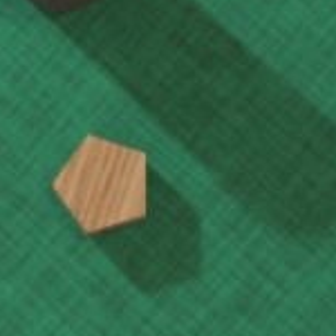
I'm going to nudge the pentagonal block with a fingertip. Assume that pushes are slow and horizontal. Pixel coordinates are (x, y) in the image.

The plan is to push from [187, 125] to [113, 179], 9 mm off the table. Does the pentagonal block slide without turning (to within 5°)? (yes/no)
yes
